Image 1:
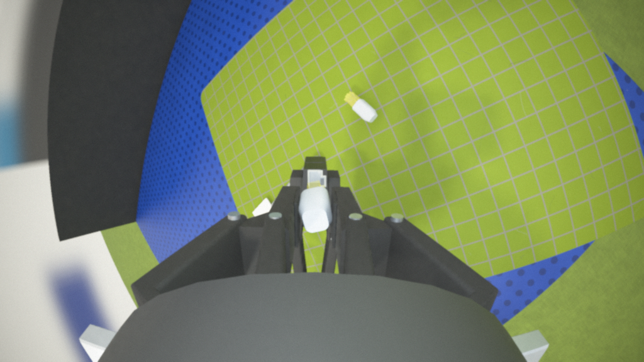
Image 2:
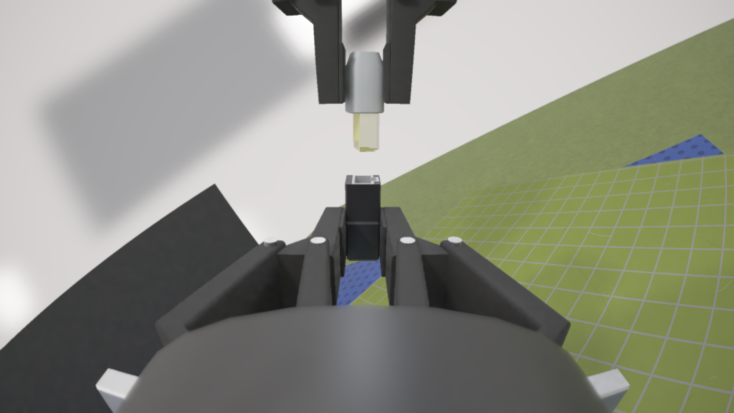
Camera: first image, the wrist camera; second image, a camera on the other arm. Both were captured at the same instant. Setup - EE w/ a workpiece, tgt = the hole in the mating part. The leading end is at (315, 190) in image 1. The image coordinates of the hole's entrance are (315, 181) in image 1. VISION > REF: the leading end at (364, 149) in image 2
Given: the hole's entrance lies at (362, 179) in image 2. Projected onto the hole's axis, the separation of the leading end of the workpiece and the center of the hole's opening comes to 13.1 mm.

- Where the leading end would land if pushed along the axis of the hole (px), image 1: (315, 183)
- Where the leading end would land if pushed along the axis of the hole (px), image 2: (364, 180)
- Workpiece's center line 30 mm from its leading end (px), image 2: (364, 75)
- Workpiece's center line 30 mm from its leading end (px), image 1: (315, 212)
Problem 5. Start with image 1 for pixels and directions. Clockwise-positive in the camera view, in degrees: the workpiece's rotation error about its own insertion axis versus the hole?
-14°
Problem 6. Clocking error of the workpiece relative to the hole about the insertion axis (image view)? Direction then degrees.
CCW 14 deg
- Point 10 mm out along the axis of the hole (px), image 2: (362, 155)
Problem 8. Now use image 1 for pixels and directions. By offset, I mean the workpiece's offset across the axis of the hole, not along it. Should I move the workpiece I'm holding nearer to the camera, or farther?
I should move it nearer.
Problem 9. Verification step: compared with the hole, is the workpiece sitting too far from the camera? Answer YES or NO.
YES
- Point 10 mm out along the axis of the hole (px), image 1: (314, 186)
